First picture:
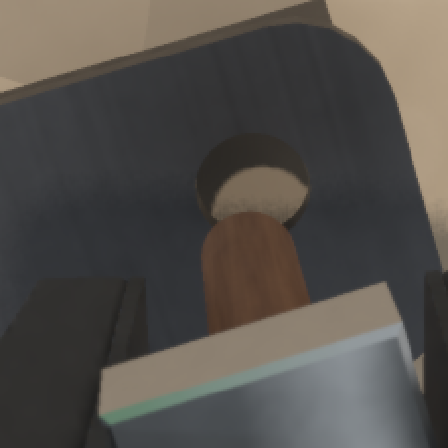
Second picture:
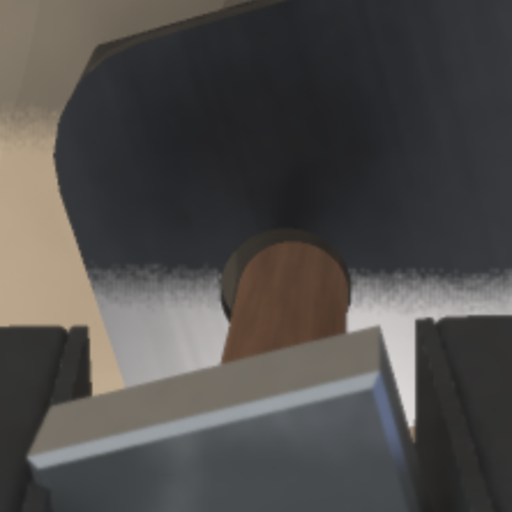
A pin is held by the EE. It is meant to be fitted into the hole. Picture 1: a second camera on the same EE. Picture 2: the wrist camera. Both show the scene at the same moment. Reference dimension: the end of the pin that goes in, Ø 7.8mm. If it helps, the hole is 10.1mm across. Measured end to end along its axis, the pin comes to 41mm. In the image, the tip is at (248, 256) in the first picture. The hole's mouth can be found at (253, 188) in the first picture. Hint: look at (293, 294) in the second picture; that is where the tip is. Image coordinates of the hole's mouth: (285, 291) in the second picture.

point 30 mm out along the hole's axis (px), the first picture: (256, 320)
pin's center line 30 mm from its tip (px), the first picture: (279, 420)
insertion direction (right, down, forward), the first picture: [-0.03, -0.30, 0.95]
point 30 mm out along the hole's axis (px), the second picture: (288, 462)
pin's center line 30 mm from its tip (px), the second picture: (266, 482)
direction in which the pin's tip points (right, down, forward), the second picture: [0.07, -0.30, 0.95]
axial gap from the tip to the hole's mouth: 9 mm
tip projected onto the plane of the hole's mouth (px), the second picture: (292, 253)
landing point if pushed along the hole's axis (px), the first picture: (248, 221)

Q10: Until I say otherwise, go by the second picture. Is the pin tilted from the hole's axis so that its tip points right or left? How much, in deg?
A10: right, 3 deg

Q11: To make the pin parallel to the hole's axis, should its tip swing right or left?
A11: left

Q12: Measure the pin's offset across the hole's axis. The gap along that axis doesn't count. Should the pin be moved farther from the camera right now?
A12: Yes

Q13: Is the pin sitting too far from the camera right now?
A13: No

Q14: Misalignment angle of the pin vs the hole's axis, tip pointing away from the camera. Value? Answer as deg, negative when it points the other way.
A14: 0

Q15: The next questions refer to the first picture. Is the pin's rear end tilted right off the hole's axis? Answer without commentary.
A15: yes

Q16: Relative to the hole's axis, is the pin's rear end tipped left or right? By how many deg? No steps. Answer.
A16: right, 3 deg
